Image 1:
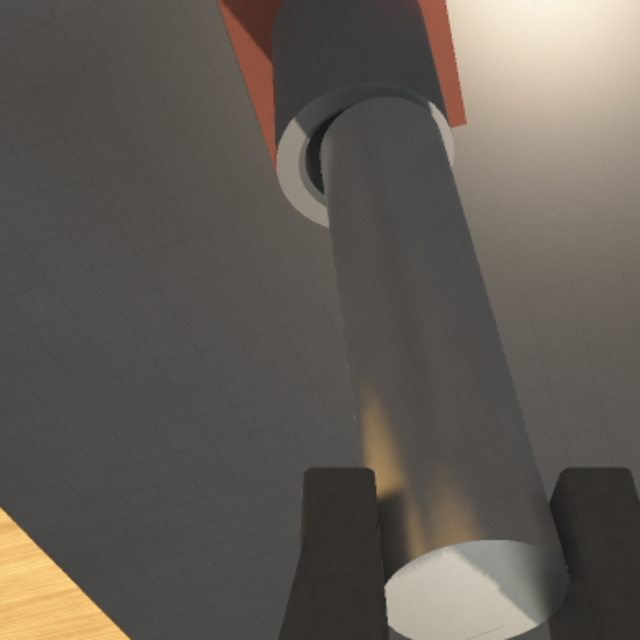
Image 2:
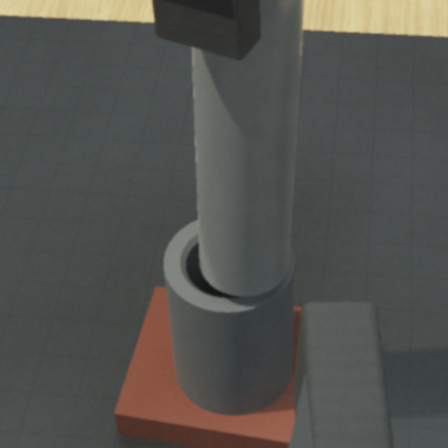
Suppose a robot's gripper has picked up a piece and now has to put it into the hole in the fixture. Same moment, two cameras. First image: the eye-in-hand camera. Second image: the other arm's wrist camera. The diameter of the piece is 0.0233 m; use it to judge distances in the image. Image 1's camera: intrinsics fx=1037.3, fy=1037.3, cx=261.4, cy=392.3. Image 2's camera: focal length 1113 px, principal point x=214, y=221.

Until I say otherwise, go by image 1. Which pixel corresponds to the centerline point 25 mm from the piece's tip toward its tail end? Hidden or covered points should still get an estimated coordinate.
x=397, y=231

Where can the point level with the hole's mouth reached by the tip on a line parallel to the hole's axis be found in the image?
x=378, y=136

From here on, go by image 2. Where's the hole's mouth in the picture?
x=229, y=260

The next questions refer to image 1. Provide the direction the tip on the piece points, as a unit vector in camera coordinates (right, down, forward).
[-0.03, -0.71, 0.70]

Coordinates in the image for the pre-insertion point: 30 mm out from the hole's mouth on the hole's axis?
x=378, y=261

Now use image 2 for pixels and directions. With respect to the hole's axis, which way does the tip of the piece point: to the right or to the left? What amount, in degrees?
Left, 1 degree

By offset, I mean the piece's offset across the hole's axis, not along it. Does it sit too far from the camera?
No.

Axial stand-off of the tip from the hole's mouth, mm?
5.2 mm

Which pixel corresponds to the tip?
x=244, y=260

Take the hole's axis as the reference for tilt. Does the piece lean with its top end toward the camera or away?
toward

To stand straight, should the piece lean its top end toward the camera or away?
away

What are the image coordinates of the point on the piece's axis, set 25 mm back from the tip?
x=245, y=195

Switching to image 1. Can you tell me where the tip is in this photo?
x=381, y=152

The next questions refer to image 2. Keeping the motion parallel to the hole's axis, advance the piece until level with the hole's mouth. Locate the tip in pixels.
x=244, y=273

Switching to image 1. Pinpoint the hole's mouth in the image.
x=364, y=161
